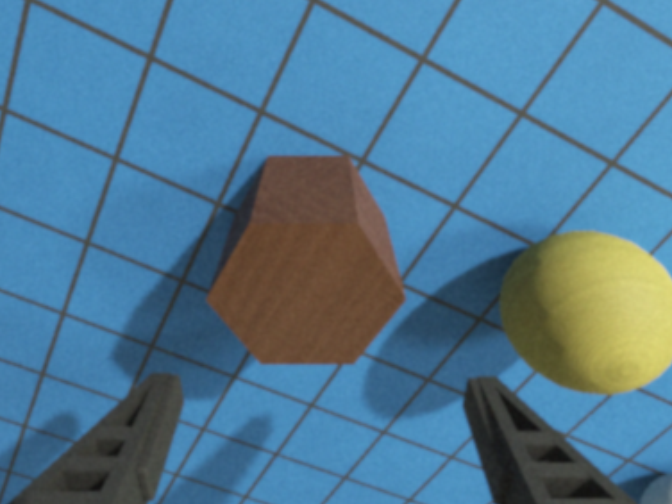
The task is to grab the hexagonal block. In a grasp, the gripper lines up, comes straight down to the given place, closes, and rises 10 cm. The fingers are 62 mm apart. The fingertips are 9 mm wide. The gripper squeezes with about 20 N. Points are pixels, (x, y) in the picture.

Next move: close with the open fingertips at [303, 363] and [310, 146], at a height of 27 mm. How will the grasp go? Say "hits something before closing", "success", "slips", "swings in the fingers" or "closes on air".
success
